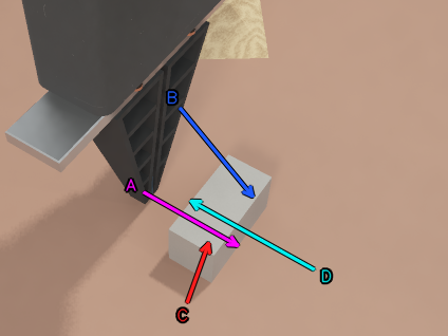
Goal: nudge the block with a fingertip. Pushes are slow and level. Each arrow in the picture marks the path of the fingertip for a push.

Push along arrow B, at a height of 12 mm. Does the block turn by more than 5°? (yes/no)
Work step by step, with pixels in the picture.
The push goes from (180, 108) to (252, 196).
In the picture, it goes mostly down.
The center of mass is at (220, 217).
The push's line passes right of the center of mass.
Pushing down, right of the center of mass, turns it clockwise.
Answer: yes
